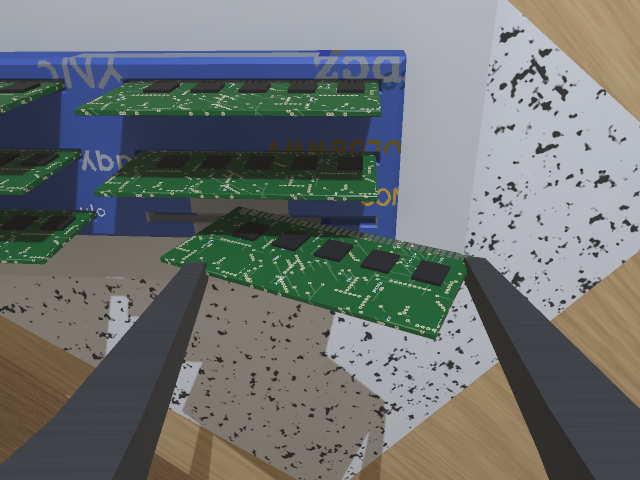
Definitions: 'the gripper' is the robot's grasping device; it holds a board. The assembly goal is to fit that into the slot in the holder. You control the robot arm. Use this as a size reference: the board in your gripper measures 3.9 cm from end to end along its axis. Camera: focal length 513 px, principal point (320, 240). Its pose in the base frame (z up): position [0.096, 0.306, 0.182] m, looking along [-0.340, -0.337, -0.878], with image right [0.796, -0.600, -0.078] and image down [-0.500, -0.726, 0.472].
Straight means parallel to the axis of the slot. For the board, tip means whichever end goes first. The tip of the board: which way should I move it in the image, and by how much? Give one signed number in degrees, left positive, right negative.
21.7°
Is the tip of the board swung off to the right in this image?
Yes.
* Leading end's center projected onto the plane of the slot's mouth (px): (346, 206)
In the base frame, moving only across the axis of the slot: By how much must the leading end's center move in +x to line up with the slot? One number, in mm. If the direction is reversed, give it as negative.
-28
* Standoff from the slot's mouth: 18 mm
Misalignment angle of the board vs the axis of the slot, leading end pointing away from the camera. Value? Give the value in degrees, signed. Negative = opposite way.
-5.9
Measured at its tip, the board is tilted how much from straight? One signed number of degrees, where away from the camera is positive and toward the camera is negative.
-5.9°
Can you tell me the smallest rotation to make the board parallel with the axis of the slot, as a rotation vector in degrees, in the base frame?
[13, 18, 0]
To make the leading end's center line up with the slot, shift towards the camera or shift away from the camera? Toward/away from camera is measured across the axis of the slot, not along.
Away
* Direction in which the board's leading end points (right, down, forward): [0.45, -0.43, 0.78]
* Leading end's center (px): (344, 230)
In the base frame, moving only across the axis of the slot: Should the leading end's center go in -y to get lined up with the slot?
No
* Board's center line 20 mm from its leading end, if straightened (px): (341, 263)
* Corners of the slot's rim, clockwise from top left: (147, 213), (375, 217), (375, 226), (149, 221)
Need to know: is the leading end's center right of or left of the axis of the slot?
Right
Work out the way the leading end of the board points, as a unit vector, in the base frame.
[0.31, -0.23, -0.92]
